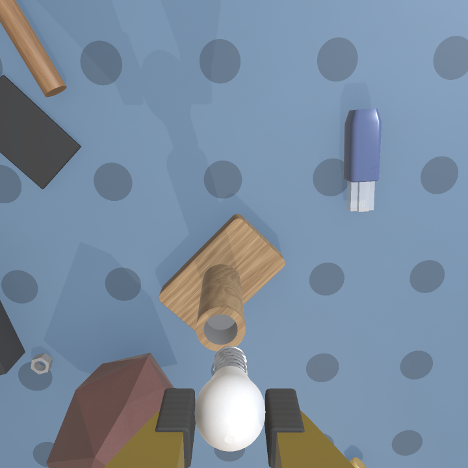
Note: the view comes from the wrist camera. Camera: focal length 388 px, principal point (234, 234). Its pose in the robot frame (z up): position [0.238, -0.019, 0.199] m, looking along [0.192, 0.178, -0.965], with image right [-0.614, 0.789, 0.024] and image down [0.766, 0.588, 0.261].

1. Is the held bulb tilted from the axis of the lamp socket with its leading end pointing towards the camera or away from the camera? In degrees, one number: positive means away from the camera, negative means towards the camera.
-3

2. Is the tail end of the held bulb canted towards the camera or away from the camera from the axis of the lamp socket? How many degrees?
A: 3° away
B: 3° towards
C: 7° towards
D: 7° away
A

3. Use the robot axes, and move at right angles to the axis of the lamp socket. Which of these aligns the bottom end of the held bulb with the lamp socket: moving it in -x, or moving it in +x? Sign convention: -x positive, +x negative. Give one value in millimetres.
1.0

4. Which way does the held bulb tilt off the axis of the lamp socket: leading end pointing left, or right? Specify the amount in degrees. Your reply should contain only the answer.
1° right

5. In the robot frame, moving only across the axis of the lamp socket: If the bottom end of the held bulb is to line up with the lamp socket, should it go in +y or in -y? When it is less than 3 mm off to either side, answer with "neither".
-y

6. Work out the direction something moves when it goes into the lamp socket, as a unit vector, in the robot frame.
[0.00, 0.00, -1.00]

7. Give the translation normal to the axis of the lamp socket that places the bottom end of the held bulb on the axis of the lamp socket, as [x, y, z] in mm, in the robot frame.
[-1.0, -5.3, 0.0]

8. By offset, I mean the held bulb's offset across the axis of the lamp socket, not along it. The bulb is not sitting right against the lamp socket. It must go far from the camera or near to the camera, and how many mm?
Near to the camera, by 4.1 mm.

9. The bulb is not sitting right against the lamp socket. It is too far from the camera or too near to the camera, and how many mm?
Too far from the camera, by 4.1 mm.

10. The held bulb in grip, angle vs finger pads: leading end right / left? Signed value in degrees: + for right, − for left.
0

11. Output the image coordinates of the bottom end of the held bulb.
(230, 359)

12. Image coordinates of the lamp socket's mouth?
(220, 329)

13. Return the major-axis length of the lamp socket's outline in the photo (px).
34

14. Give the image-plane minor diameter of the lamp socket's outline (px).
30

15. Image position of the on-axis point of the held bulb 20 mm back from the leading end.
(230, 398)

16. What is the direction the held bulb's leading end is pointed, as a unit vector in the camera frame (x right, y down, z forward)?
[-0.01, -0.31, 0.95]

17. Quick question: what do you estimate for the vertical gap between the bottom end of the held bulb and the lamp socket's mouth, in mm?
14.0

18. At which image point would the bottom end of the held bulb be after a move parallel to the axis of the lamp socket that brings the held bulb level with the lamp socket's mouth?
(229, 338)

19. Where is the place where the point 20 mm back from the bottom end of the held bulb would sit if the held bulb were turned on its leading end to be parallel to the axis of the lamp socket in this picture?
(231, 395)
